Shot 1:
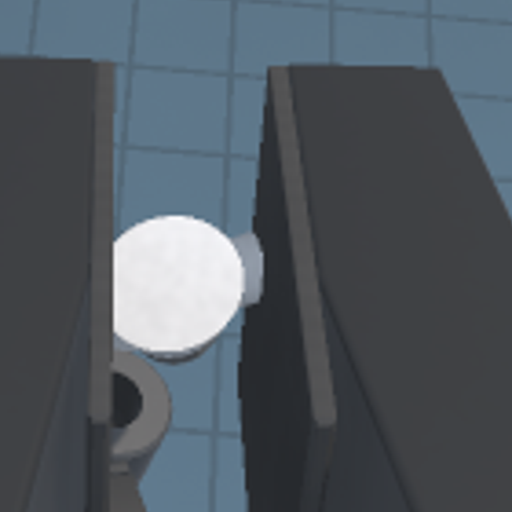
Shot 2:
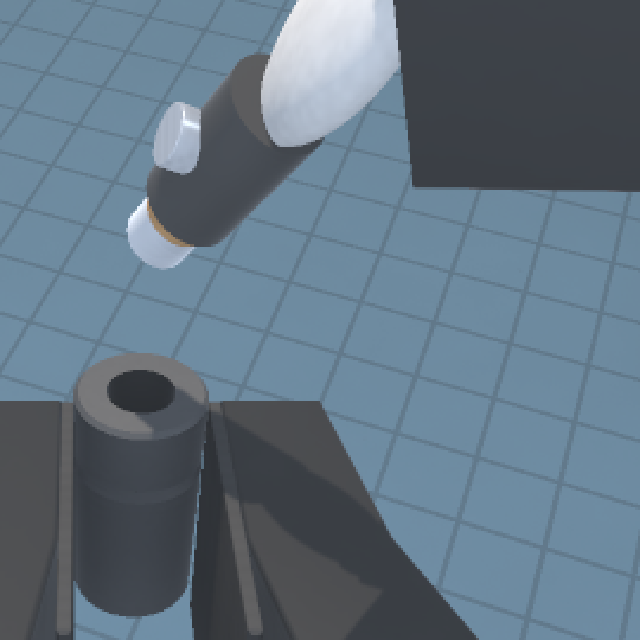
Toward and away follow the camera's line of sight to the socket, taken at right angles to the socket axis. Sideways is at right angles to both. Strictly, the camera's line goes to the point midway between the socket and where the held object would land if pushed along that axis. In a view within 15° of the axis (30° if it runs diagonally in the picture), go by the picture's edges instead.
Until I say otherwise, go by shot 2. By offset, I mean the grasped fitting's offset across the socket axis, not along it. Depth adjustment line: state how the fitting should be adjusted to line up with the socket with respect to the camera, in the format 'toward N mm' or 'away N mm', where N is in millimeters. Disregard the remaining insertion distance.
toward 2.1 mm
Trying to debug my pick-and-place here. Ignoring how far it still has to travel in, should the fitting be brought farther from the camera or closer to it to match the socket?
Closer
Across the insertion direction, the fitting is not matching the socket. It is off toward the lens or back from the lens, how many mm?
Back from the lens, 2.1 mm.
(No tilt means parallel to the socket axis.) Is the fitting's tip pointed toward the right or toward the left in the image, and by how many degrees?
Toward the left, 26°
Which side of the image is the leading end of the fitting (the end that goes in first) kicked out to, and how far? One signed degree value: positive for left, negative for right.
26°
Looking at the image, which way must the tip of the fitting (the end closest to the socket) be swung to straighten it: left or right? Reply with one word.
right
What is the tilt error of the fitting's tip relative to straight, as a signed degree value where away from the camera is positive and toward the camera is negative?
+24°
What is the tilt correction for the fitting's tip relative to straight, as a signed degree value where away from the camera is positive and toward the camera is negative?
-24°
